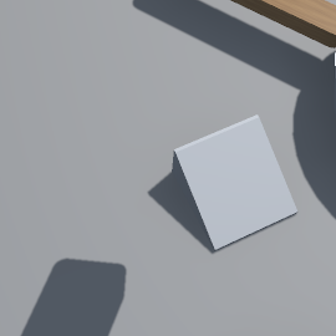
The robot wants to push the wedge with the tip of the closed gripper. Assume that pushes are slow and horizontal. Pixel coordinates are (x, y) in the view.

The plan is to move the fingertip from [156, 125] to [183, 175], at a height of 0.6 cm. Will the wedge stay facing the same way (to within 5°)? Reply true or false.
false
